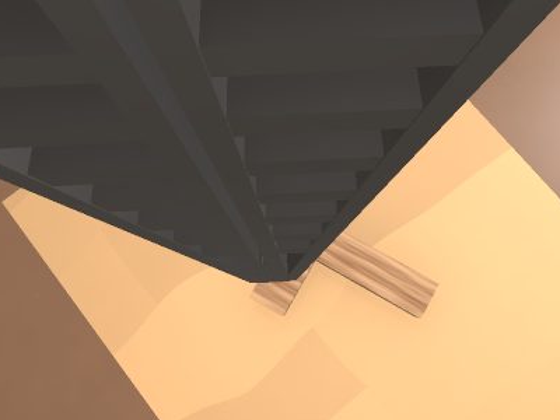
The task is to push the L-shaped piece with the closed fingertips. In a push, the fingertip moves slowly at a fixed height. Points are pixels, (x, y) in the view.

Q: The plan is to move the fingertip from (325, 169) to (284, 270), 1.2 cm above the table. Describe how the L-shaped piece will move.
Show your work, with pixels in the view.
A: In the view, it goes mostly down.
The center of mass is at (336, 267).
The push's line passes left of the center of mass.
Pushing down, left of the center of mass, turns it counterclockwise.
Answer: It slides, and turns counterclockwise by about 40° (seen from above).
